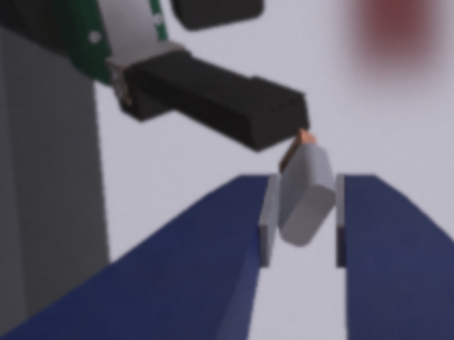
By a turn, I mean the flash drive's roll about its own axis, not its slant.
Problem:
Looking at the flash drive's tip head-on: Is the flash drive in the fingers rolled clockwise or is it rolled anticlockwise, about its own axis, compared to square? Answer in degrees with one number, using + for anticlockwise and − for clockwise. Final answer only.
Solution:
32
